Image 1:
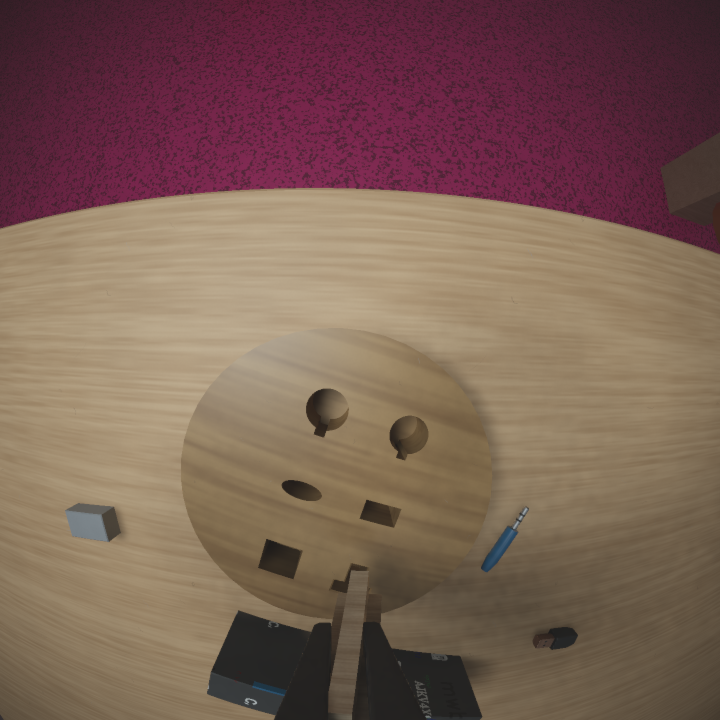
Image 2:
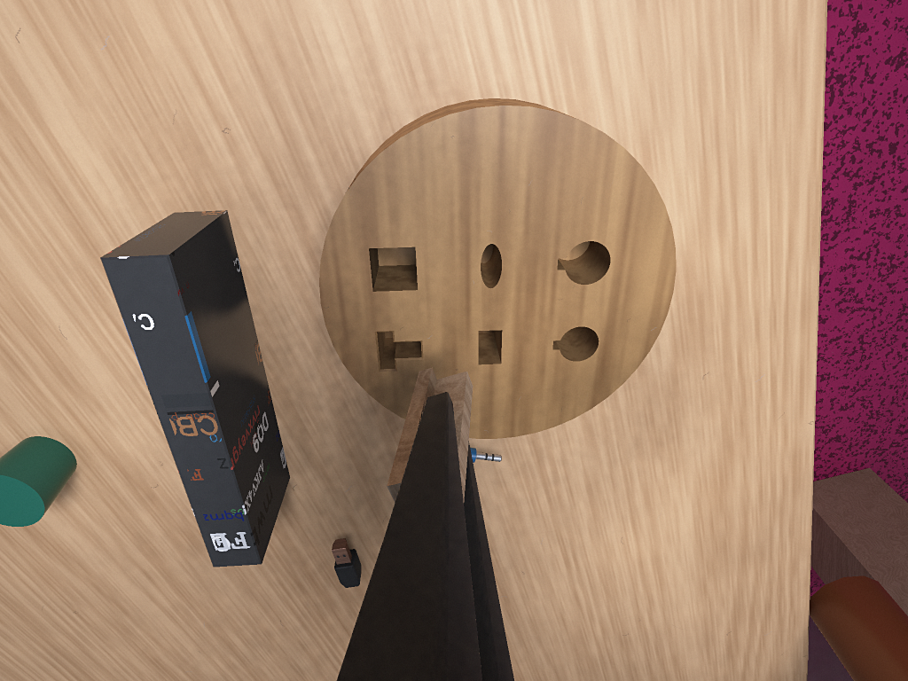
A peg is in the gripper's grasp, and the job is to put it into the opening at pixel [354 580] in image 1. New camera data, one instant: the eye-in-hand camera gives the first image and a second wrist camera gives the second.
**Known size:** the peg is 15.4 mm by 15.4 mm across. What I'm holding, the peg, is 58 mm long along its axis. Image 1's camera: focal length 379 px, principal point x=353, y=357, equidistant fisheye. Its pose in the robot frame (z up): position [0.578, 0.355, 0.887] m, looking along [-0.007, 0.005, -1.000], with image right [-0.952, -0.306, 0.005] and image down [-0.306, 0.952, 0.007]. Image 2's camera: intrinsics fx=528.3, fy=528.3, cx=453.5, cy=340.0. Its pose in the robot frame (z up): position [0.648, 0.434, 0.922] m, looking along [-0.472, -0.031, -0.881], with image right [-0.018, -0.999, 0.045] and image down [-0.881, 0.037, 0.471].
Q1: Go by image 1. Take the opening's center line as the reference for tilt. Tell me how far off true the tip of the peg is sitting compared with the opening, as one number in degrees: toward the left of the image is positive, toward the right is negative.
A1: -6°
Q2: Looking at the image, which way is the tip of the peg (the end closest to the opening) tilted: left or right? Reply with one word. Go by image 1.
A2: right
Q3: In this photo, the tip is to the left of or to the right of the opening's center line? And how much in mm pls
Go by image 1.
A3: Right, 2.3 mm
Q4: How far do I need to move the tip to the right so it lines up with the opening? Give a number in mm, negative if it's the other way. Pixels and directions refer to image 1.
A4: -2.3
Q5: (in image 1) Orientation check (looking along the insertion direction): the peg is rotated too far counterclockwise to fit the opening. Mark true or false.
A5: True
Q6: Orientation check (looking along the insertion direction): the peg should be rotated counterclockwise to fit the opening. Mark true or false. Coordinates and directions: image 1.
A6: False
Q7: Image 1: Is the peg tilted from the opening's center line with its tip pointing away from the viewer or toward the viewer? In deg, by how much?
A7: Toward, 5 degrees
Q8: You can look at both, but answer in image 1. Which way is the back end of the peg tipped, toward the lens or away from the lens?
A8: Away from the lens
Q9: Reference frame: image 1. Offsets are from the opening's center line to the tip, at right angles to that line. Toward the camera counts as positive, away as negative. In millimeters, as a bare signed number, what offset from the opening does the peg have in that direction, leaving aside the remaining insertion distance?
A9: 18.2
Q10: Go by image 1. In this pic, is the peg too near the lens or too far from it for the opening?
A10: Too near
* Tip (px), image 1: x=360, y=587
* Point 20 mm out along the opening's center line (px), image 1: x=354, y=607
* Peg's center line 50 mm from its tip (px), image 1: x=343, y=702
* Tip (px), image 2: x=448, y=384
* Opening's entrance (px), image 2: x=400, y=351
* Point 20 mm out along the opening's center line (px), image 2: x=397, y=378
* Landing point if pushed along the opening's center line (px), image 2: x=445, y=340
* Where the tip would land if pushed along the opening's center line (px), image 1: x=358, y=546
